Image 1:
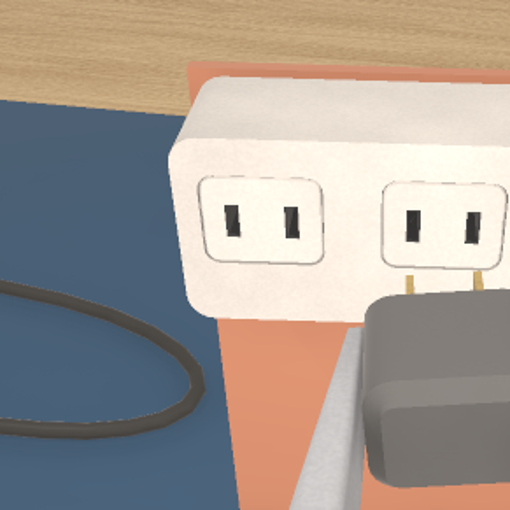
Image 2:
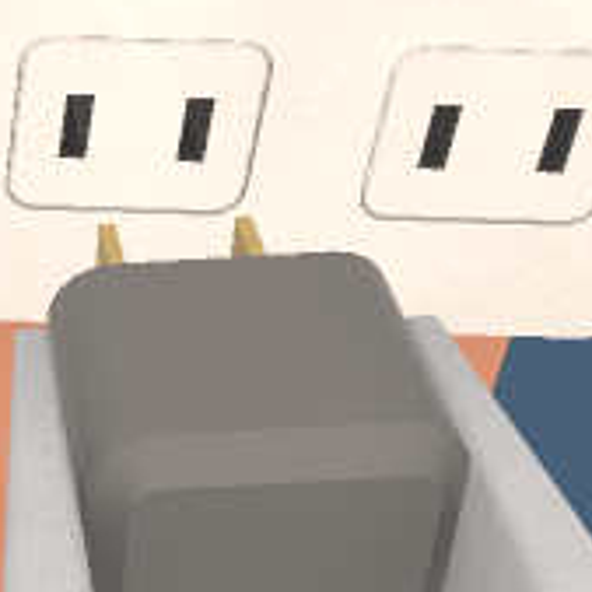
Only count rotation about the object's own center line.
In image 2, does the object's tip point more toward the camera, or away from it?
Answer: away
